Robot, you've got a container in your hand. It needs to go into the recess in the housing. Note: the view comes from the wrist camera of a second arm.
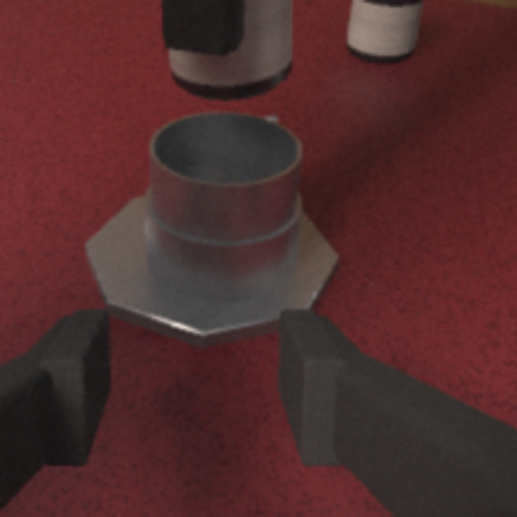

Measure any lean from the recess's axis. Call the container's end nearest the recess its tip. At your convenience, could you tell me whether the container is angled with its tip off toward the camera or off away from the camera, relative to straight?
Away

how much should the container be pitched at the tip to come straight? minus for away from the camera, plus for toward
+2°

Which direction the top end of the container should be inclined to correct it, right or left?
It should be inclined to the right.

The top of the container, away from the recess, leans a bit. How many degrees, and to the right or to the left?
6° to the left
